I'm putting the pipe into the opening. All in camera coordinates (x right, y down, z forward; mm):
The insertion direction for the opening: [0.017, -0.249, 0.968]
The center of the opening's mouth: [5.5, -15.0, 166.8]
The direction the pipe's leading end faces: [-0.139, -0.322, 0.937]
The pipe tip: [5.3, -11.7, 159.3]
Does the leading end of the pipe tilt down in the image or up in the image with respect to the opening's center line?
up

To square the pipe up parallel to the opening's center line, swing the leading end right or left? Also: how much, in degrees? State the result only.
9° right

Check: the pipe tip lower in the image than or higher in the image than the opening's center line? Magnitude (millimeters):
1.4 mm lower
